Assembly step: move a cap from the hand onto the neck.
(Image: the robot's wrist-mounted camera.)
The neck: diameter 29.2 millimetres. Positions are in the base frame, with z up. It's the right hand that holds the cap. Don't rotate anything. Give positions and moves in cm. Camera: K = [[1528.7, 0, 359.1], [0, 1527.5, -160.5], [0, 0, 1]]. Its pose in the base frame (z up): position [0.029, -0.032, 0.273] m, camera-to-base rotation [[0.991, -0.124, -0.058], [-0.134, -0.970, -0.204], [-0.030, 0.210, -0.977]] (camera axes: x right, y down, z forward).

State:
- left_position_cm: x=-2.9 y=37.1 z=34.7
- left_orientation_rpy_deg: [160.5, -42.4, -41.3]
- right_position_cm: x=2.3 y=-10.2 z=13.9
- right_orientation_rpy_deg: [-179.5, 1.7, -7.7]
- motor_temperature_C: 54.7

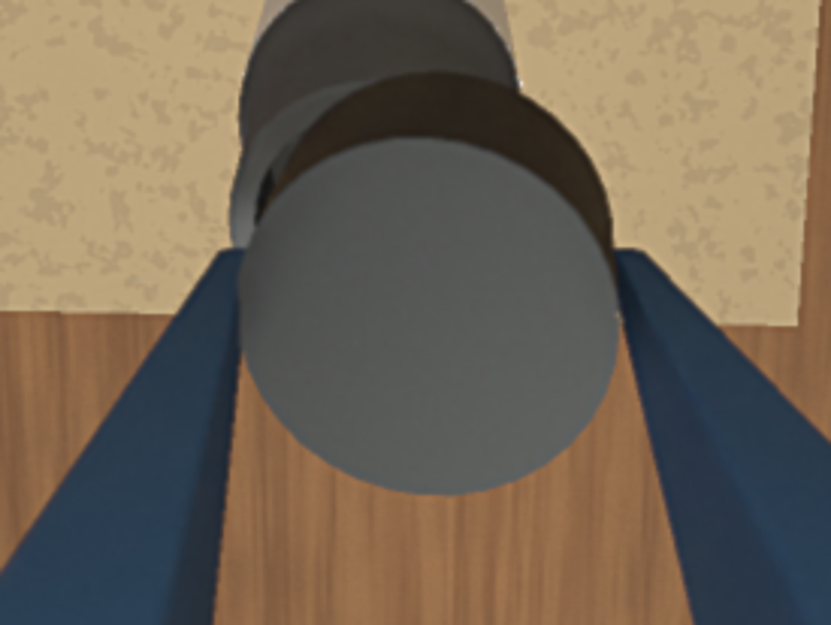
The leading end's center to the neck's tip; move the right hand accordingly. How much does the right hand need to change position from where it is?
x=-0.6 y=0.1 z=-0.2
